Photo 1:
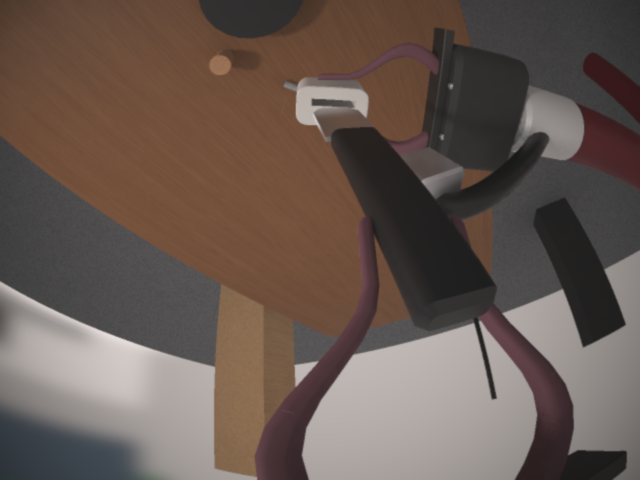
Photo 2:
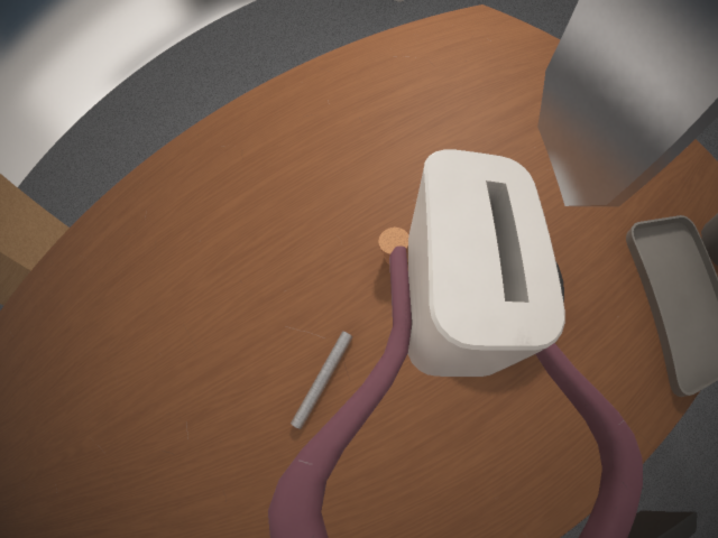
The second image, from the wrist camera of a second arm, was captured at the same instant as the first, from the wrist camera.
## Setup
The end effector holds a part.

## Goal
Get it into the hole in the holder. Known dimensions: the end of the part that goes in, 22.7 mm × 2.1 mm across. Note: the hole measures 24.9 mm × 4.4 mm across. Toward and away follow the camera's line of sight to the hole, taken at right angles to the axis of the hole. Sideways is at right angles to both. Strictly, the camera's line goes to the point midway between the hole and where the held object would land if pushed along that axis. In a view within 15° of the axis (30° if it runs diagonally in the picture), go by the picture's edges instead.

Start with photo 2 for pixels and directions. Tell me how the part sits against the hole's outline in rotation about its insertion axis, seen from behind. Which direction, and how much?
Counterclockwise, 4.5 degrees

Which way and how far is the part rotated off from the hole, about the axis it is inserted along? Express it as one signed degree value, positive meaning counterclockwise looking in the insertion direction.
+4.5°

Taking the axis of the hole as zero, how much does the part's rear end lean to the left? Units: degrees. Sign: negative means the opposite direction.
-5.3

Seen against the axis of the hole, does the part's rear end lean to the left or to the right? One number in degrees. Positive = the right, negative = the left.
5.3

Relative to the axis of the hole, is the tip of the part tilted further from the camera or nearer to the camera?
Further

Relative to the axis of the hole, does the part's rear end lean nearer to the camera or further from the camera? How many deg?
Nearer, 6.1°

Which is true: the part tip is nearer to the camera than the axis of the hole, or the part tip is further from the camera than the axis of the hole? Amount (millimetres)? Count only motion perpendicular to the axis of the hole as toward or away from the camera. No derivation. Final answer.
Further, 2.7 mm

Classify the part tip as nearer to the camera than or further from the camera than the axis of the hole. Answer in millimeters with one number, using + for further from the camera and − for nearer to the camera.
2.7
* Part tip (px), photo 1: (332, 108)
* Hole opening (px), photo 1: (333, 103)
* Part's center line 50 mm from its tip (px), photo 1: (362, 149)
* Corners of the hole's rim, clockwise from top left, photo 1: (311, 98), (355, 101), (355, 108), (311, 105)
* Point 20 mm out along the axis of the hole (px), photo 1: (336, 114)
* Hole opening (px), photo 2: (507, 235)
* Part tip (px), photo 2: (554, 163)
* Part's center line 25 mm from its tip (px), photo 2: (651, 23)
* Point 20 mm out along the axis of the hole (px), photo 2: (558, 151)
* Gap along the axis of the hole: 16.2 mm
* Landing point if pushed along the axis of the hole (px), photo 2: (514, 226)
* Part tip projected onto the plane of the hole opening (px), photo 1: (330, 99)
